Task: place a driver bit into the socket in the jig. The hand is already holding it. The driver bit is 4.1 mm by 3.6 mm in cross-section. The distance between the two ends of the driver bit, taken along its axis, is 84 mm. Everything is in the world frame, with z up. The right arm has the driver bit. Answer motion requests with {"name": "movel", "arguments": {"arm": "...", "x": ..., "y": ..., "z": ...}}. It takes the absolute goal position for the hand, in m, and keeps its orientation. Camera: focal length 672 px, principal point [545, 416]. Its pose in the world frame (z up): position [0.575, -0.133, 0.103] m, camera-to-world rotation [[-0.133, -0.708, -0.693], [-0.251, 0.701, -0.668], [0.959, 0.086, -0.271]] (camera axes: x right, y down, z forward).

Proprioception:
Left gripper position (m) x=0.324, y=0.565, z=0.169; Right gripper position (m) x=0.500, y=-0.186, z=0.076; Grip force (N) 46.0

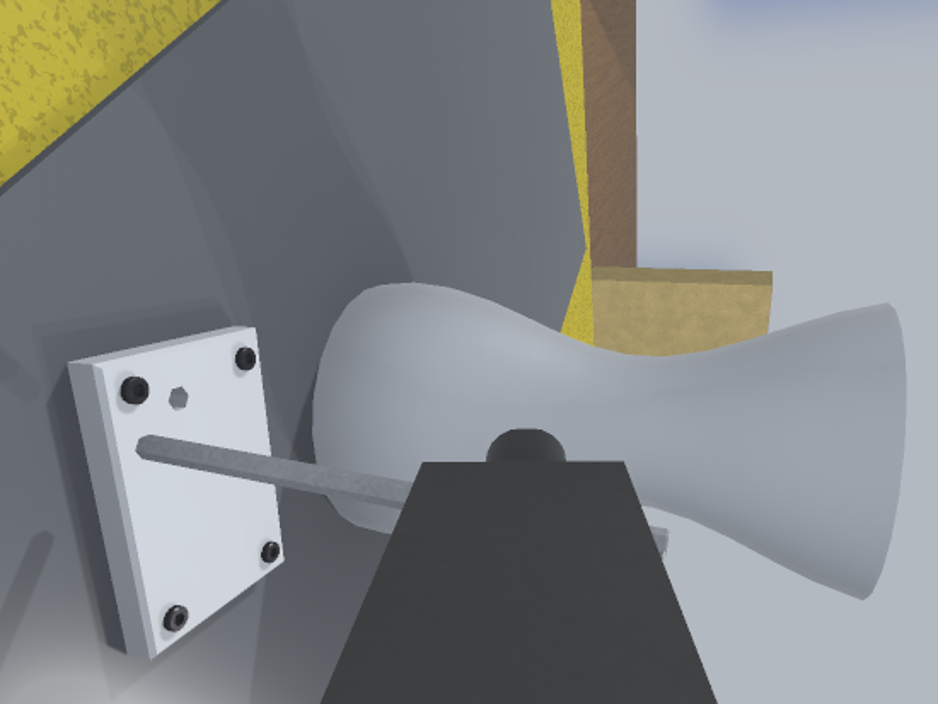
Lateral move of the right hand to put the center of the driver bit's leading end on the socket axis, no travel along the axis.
{"name": "movel", "arguments": {"arm": "right", "x": 0.497, "y": -0.200, "z": 0.076}}
